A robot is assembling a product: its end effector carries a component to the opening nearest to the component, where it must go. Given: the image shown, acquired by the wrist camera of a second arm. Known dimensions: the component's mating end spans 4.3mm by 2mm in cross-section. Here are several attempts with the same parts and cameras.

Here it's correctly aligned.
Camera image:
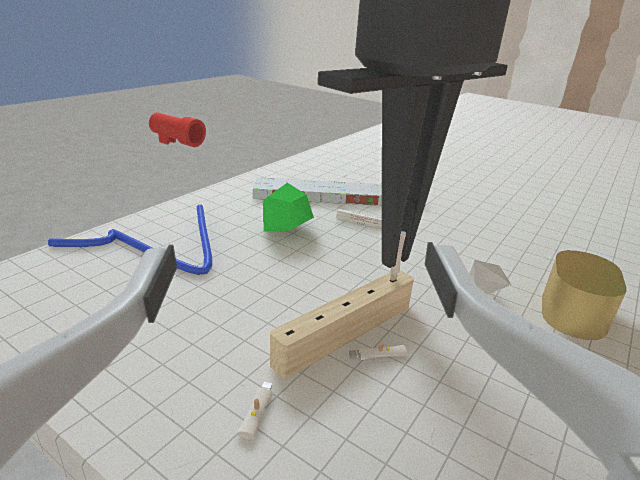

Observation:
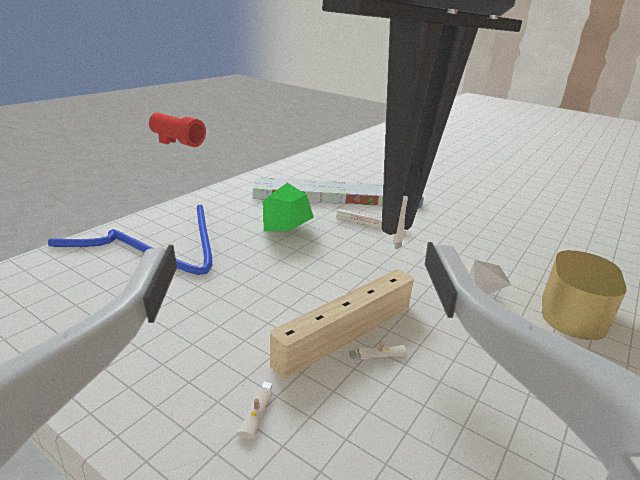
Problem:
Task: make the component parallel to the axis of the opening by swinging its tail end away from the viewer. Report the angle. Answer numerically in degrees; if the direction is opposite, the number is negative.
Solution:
5
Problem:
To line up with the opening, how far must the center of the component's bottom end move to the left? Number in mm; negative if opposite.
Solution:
-0.3
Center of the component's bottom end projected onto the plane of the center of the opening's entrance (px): [391, 286]
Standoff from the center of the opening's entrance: 27.3 mm

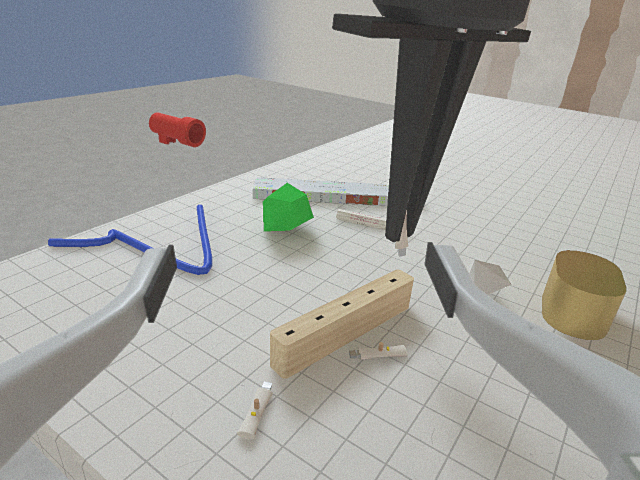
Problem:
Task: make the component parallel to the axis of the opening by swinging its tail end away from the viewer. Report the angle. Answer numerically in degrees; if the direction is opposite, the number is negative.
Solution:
-1
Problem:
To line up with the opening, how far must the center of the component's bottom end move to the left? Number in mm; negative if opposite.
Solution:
2.7
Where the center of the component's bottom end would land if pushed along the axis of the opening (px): [396, 286]
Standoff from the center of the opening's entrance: 22.2 mm

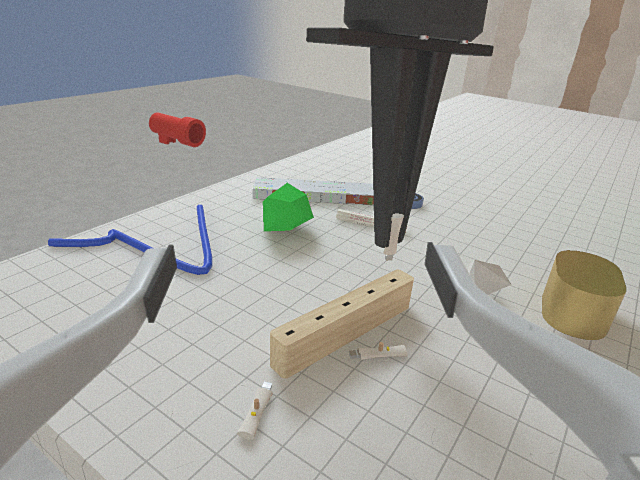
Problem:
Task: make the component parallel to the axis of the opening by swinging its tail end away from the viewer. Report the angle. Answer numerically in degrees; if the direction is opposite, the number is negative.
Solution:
8
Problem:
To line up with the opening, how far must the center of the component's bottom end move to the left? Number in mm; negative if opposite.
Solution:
-4.9
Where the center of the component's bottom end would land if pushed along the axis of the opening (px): [385, 278]
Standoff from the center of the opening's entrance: 13.8 mm

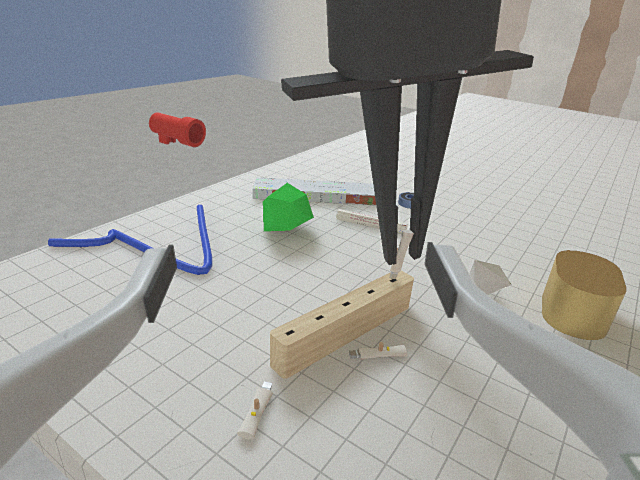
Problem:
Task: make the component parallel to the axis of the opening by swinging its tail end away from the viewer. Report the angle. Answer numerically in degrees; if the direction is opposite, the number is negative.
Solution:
-7
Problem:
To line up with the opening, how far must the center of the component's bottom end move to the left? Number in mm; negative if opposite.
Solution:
-0.6
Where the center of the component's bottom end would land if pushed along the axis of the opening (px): [392, 281]
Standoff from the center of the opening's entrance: 2.2 mm

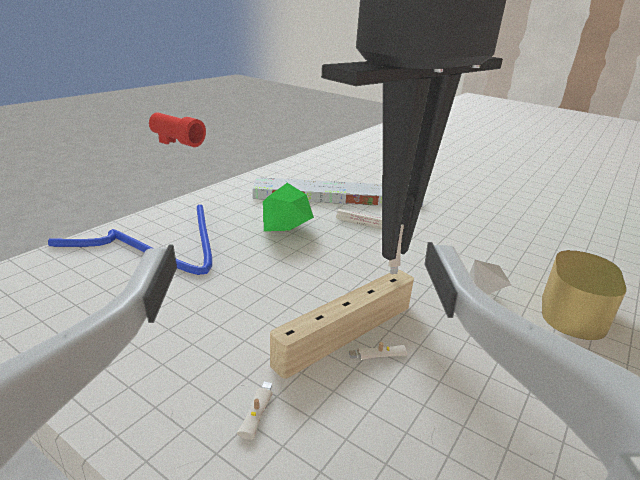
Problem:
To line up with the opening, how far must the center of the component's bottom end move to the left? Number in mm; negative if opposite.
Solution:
-0.4
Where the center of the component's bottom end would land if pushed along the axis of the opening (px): [393, 278]
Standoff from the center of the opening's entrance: 3.6 mm

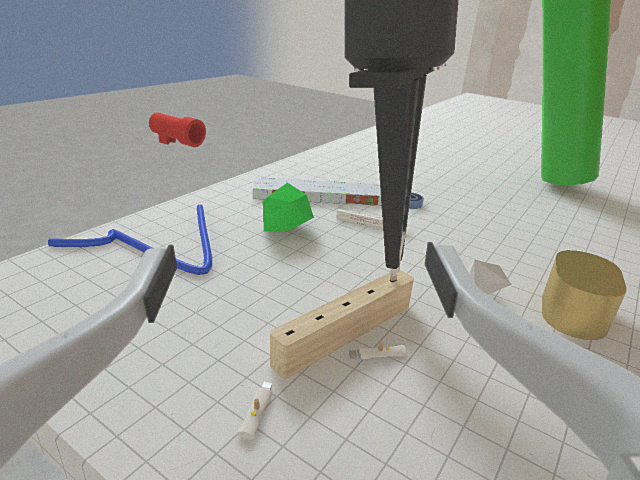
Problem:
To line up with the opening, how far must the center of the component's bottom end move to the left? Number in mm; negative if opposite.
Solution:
-0.1
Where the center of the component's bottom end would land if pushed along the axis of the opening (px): [393, 280]
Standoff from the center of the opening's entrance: 0.6 mm

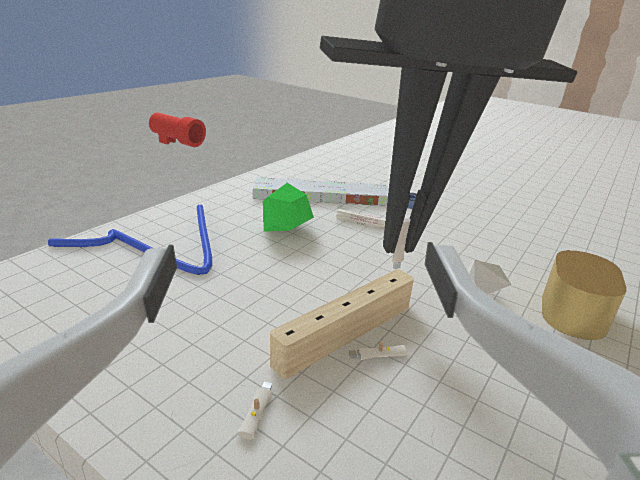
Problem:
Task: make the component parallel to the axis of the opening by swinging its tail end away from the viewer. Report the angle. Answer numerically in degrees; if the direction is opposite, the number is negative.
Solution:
-1
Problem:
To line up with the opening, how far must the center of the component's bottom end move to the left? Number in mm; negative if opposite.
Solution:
0.7
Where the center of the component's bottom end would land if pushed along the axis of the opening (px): [394, 281]
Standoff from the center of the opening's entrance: 10.2 mm
